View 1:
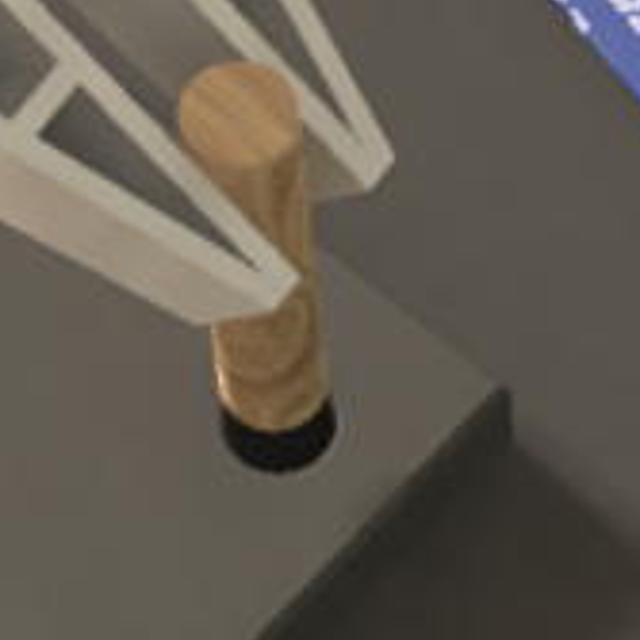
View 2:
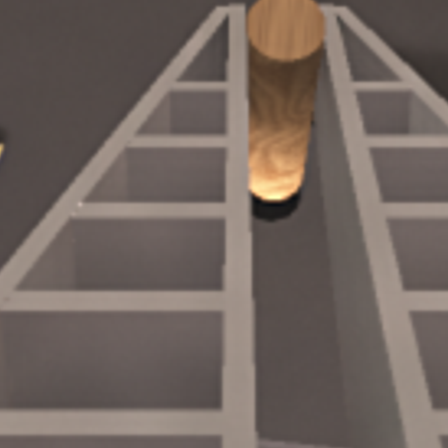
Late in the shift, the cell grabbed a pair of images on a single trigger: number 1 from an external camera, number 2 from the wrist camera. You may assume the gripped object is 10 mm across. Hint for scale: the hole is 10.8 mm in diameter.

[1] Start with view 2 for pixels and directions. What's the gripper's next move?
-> It's lined up and straight, so slide it straight in.
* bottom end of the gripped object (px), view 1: (273, 381)
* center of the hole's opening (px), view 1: (280, 420)
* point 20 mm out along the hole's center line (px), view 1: (267, 323)
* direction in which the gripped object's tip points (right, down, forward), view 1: [0.01, 0.32, 0.95]
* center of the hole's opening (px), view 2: (270, 190)
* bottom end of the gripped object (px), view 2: (273, 171)
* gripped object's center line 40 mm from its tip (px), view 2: (283, 60)
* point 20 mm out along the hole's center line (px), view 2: (274, 145)
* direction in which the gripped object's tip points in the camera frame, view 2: [0.00, 0.44, 0.90]
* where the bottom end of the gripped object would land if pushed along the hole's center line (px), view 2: (271, 189)
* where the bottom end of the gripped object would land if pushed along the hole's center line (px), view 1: (279, 423)
